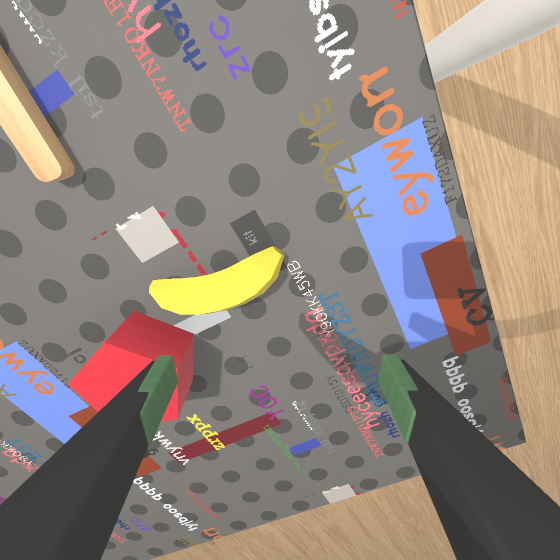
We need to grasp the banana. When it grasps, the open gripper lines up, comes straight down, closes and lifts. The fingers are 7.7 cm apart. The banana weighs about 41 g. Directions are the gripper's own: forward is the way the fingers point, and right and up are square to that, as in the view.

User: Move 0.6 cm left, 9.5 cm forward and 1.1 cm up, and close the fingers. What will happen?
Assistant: It slips out as the fingers close.

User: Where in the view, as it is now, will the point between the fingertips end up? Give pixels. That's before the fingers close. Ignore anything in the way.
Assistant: [268, 258]

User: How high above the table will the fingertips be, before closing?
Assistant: 1.4 cm
